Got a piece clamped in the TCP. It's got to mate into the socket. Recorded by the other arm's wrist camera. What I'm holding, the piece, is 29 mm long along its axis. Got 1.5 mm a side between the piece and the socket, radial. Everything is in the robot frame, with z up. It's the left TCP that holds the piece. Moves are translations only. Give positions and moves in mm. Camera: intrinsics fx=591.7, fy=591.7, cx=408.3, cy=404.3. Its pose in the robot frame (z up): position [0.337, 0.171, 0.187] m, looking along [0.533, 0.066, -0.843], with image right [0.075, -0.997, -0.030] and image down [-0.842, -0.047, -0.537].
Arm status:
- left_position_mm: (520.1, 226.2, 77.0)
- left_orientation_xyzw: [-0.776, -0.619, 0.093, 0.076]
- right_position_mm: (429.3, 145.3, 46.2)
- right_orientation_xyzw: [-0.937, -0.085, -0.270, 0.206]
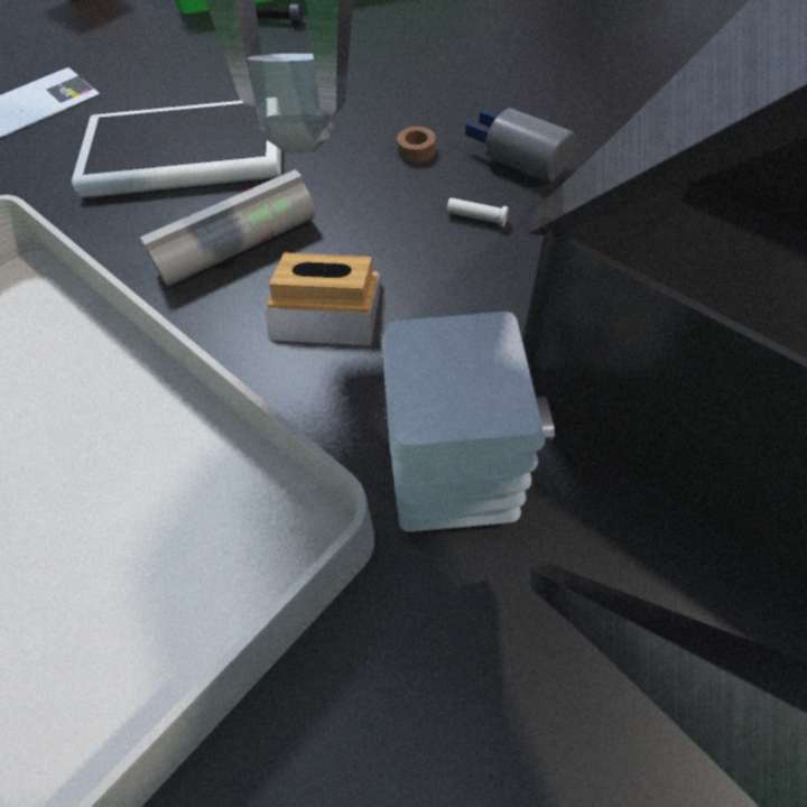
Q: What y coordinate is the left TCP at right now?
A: 226.2 mm

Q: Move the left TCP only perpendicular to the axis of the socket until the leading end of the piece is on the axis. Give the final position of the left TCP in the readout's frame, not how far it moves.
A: (522.6, 224.2, 76.4)

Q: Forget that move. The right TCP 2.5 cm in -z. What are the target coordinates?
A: (429.3, 145.3, 21.2)
